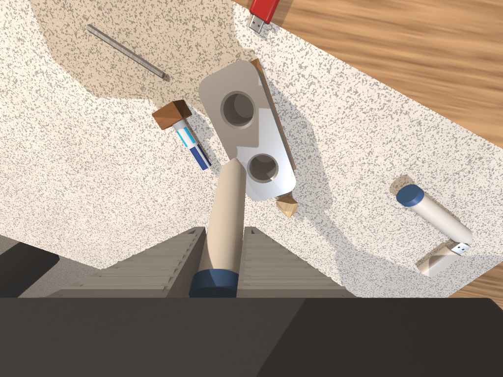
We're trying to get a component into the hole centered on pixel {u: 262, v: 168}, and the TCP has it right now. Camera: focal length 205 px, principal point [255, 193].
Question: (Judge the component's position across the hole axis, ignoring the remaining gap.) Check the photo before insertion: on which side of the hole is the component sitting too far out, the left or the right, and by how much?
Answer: The left, 19.0 mm
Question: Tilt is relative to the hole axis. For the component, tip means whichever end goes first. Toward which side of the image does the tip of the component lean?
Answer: Left
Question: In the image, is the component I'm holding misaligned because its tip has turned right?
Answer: No
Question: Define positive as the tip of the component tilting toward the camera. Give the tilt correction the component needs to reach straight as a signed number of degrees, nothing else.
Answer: -11
